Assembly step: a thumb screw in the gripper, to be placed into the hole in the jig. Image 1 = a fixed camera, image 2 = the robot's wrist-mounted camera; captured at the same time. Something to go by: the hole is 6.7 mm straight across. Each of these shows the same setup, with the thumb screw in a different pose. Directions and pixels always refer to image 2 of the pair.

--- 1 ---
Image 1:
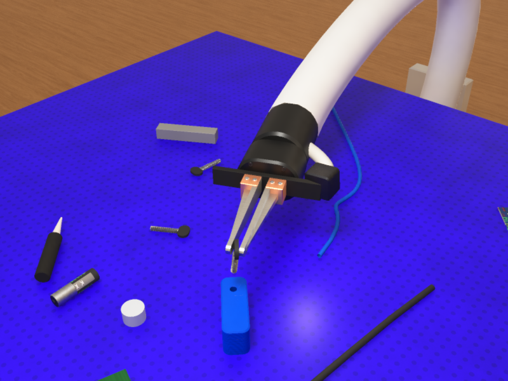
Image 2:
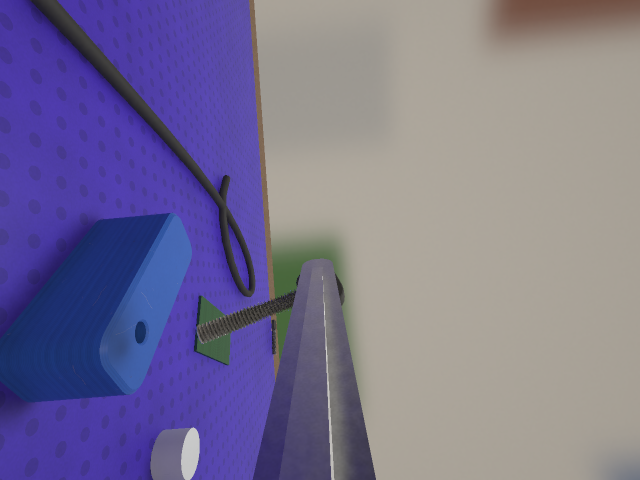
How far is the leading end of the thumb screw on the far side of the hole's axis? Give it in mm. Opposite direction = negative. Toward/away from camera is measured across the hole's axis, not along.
-3
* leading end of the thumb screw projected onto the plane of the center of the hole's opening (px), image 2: [135, 340]
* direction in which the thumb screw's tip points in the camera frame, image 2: [-0.93, 0.33, -0.17]

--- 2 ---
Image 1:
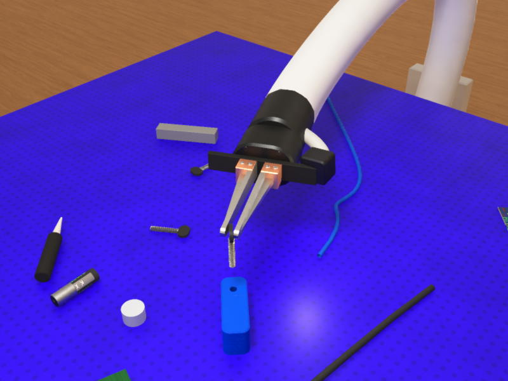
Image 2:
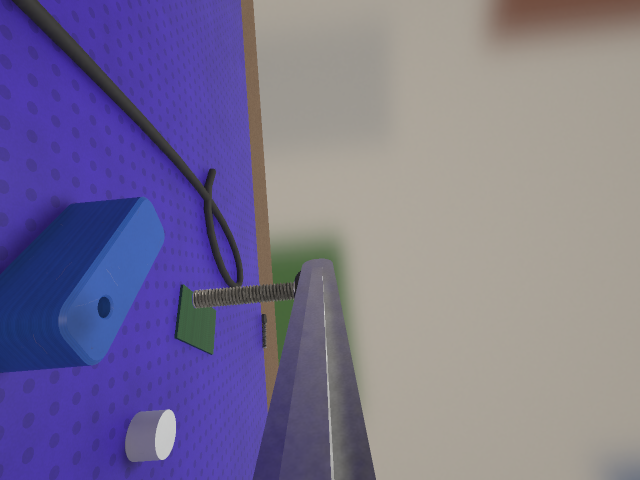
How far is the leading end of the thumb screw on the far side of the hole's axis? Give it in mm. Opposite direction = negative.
0
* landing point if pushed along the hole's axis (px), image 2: [105, 307]
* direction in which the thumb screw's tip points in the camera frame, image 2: [-1.00, 0.09, 0.03]
